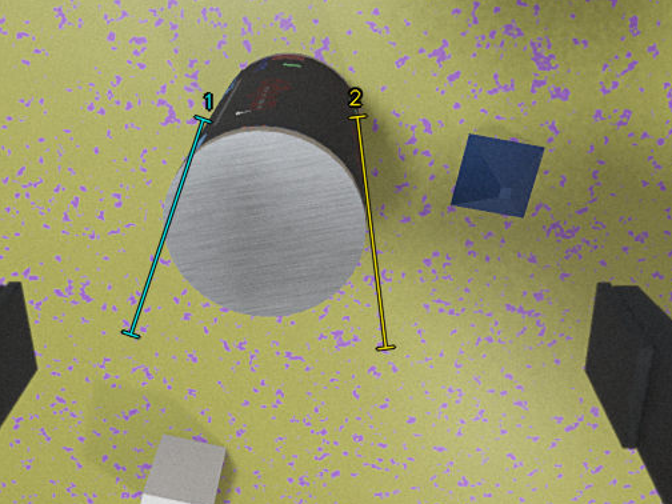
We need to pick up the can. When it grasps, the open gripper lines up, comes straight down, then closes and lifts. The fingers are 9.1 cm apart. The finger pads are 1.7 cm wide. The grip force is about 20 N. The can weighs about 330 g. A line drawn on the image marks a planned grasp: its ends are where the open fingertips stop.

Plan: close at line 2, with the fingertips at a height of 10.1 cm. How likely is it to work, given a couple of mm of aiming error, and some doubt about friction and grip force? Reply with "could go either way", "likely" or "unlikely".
unlikely
